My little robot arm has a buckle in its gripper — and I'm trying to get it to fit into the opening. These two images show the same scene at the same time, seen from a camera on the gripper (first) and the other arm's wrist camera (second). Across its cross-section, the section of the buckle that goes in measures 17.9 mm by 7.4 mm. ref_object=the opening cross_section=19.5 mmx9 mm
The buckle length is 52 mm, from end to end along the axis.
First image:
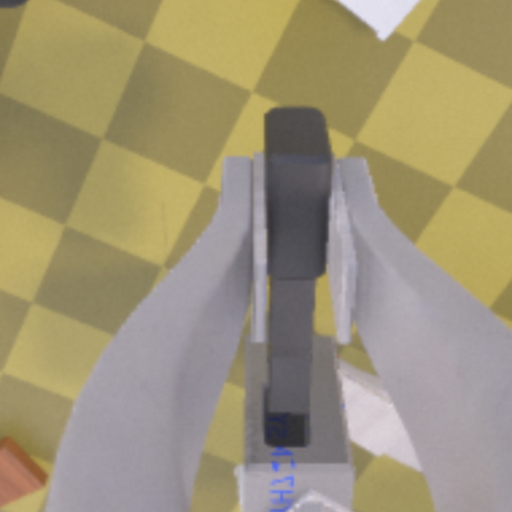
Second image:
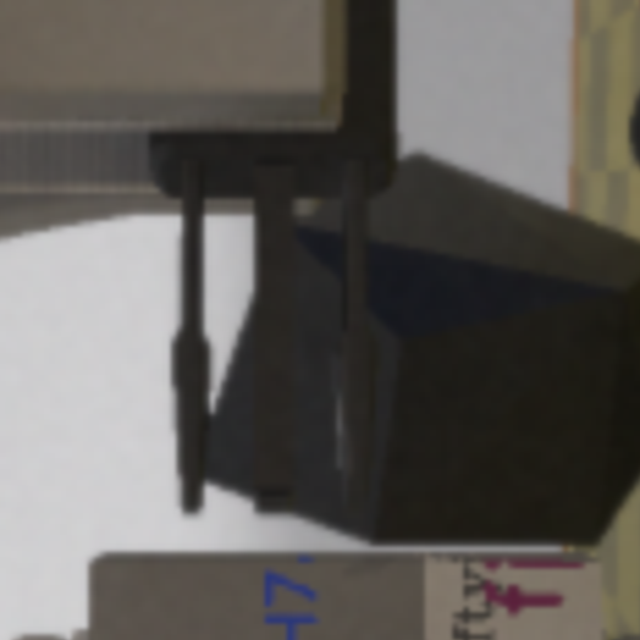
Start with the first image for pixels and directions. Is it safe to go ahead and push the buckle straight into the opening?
Yes. It's lined up and straight, so guide it straight in.
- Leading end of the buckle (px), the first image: x=287, y=384
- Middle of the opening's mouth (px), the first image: x=286, y=411
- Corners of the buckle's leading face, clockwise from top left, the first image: x=267, y=357, x=304, y=357, x=309, y=413, x=268, y=412
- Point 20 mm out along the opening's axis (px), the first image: x=289, y=327
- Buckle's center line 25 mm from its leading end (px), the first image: x=291, y=272
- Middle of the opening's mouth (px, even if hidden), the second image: x=273, y=581
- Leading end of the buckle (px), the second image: x=273, y=505
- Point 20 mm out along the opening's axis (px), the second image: x=273, y=358
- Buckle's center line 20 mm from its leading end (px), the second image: x=273, y=285
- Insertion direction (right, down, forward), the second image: [0.00, 0.99, -0.14]
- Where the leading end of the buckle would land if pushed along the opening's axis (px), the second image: x=273, y=581
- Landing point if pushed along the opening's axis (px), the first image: x=286, y=411
